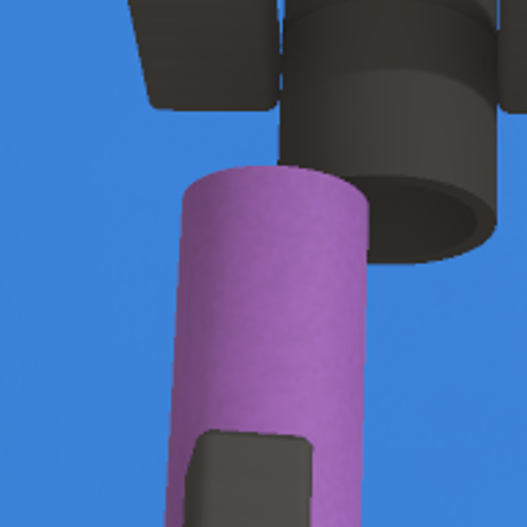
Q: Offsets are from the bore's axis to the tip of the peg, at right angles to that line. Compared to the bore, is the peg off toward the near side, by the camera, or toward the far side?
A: Toward the near side, 7.3 mm.
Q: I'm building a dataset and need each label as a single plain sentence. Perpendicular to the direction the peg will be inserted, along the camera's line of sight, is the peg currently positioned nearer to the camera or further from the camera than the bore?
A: It is positioned nearer to the camera.
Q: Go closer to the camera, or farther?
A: Farther.
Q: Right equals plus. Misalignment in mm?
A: -8.9 mm
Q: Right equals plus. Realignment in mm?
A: 8.9 mm
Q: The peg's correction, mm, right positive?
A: 8.9 mm
